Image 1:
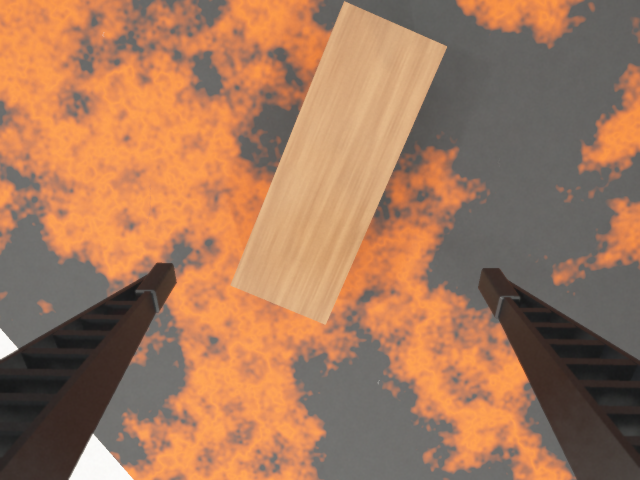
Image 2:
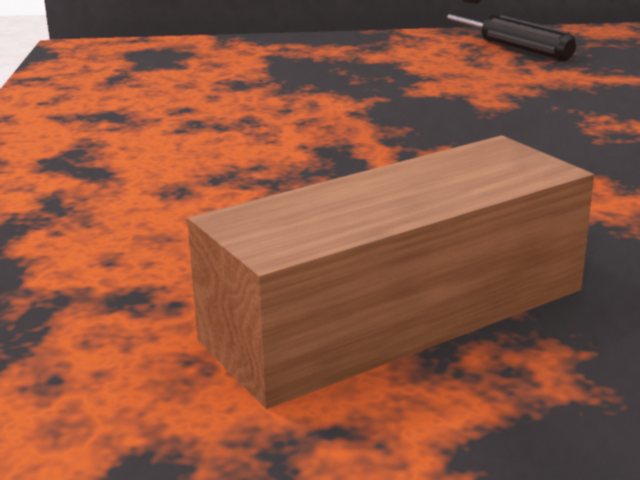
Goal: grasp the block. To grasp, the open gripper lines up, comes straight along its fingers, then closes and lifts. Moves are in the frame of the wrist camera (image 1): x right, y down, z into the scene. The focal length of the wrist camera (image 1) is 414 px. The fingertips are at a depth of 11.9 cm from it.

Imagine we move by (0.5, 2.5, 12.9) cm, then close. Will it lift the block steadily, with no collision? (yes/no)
no
